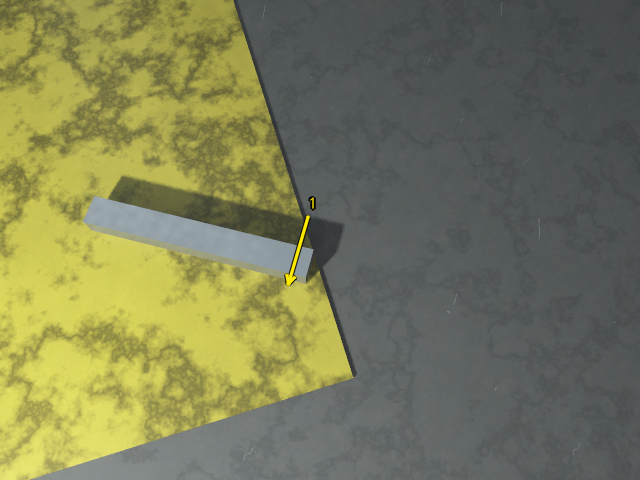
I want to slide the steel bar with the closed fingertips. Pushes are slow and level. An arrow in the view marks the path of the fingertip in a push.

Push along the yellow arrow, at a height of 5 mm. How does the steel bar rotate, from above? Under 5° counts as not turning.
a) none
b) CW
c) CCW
b

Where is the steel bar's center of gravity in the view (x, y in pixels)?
(199, 239)
